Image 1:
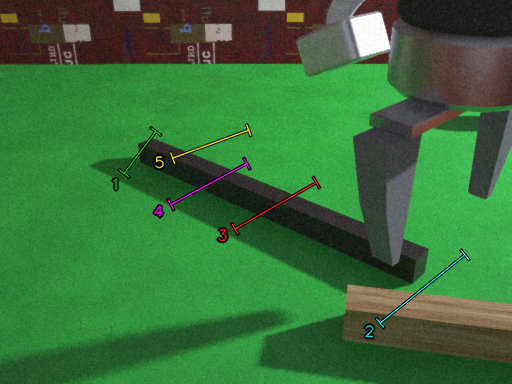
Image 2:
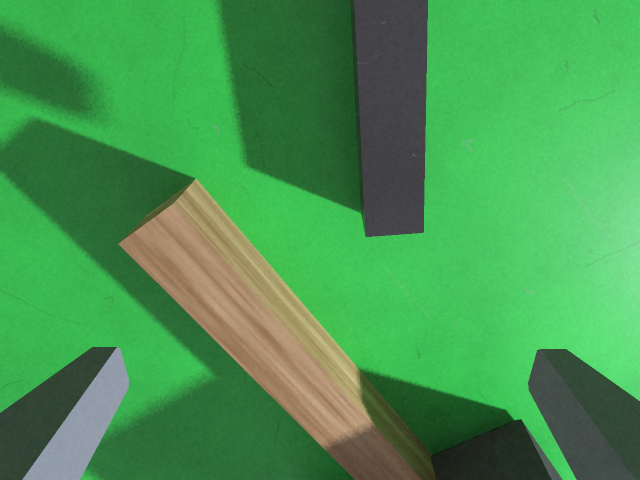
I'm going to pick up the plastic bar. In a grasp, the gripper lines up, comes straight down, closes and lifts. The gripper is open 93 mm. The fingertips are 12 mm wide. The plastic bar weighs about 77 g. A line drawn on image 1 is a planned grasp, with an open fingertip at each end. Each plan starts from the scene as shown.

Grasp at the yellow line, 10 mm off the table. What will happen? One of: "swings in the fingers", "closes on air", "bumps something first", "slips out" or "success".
bumps something first

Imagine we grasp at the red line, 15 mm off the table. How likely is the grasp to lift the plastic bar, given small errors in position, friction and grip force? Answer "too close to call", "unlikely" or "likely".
likely

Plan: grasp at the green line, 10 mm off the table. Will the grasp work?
No

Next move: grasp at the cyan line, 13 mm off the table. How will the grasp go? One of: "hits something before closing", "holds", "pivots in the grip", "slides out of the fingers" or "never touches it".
hits something before closing
